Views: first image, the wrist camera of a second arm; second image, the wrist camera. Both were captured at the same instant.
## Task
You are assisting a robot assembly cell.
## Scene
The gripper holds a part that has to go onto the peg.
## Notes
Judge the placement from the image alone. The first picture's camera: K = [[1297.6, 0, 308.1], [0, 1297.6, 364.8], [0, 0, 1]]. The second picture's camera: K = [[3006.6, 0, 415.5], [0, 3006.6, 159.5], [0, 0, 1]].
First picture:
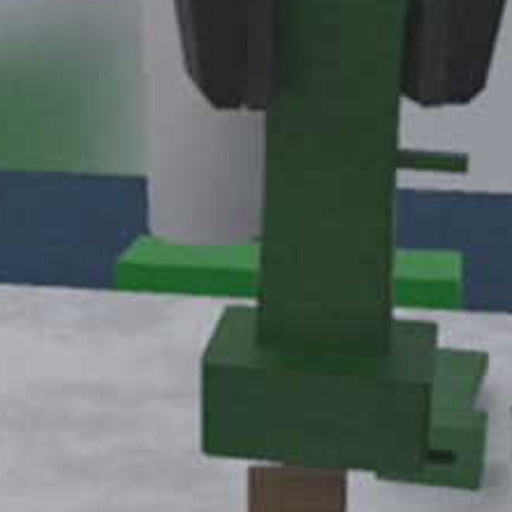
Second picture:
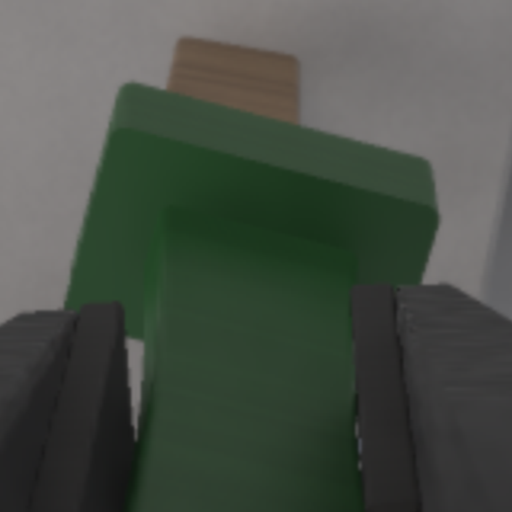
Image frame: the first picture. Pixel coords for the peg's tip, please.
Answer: (297, 470)
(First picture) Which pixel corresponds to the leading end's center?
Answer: (319, 433)
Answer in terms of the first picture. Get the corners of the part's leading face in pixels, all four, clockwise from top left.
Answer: (225, 391), (431, 410), (424, 479), (198, 457)
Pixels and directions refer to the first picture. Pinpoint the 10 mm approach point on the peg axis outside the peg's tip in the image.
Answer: (298, 379)
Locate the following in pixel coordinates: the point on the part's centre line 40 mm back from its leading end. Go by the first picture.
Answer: (336, 31)
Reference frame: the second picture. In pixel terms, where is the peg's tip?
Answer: (225, 172)
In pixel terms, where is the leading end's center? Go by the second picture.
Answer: (252, 213)
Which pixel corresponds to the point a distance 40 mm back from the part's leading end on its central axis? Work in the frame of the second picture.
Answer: (245, 453)
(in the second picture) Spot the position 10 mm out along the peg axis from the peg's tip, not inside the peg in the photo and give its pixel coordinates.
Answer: (222, 205)
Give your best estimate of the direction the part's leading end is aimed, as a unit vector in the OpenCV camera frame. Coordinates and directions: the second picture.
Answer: [-0.04, -0.31, 0.95]
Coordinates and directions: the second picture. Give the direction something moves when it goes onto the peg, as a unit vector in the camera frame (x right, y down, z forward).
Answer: [-0.04, -0.21, 0.98]
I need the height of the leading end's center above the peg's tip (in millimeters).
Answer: 4.8 mm
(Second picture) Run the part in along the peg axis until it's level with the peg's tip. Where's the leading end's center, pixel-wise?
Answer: (253, 197)
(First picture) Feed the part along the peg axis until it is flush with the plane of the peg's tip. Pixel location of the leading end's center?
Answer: (318, 476)
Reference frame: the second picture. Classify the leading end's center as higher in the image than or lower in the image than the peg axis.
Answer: Lower
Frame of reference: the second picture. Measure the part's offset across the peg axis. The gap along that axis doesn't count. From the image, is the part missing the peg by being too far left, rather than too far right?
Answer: No
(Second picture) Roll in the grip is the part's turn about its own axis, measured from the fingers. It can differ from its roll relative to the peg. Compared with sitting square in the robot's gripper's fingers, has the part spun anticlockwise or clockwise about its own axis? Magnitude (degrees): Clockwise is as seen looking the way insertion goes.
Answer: Clockwise, 19°
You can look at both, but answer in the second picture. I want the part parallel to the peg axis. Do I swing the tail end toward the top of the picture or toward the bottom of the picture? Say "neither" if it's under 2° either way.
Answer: Up
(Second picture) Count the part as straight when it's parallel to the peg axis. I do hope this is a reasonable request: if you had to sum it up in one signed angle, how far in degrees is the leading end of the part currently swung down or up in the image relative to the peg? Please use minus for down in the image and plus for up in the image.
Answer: +6°
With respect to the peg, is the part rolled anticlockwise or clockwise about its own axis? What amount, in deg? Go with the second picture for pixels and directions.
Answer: Clockwise, 5°
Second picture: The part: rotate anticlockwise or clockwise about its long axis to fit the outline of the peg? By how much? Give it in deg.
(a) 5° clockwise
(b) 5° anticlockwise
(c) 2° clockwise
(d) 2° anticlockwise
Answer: b
